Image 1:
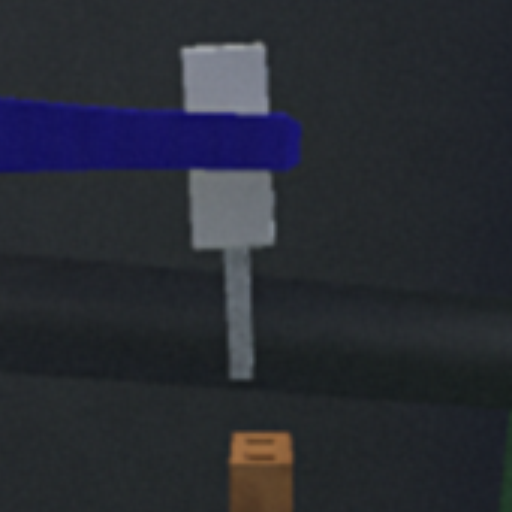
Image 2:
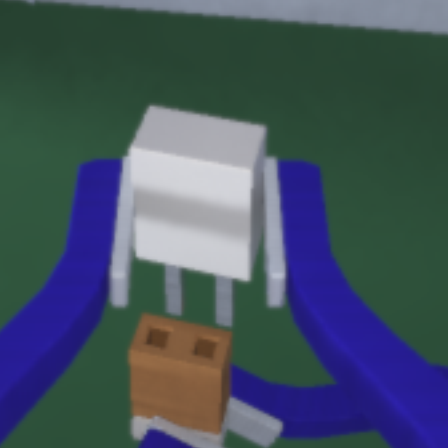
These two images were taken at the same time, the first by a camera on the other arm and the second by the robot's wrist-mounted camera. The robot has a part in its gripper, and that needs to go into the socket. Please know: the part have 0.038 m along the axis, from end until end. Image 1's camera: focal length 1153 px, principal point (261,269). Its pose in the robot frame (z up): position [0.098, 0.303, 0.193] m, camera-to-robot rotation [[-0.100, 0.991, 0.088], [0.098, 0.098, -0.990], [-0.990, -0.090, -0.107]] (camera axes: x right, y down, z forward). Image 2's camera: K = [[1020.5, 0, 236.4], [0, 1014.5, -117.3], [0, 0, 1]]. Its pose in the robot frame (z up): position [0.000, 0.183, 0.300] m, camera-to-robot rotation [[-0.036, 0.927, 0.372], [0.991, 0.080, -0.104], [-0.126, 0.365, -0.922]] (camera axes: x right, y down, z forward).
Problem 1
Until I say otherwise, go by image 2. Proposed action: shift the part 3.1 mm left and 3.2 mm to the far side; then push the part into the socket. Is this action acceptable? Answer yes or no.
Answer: No. Swing the part's back end 3° to the far side, pivoting on its tip. Then make that move, and push it straight in.
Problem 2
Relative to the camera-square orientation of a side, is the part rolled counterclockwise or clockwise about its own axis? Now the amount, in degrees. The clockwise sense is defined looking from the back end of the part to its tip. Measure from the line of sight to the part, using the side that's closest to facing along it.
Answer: 16° clockwise
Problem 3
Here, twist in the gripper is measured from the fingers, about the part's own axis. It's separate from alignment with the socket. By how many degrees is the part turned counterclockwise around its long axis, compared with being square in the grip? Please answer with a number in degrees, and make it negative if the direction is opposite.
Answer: -15
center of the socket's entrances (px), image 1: (261,447)
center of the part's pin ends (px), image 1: (242,370)
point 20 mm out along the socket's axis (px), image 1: (261,286)
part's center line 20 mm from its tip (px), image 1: (234,203)
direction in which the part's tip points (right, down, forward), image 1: [0.05, 0.99, 0.10]
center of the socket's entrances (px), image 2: (181,340)
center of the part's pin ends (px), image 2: (200,313)
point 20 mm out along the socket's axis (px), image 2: (181,253)
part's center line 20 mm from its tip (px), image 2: (199,224)
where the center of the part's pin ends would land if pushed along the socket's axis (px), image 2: (200,357)
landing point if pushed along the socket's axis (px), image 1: (242,455)
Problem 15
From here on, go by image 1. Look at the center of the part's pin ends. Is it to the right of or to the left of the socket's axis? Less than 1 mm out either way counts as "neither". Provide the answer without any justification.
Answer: left
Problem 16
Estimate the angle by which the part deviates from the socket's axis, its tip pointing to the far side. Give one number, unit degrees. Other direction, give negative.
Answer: 0
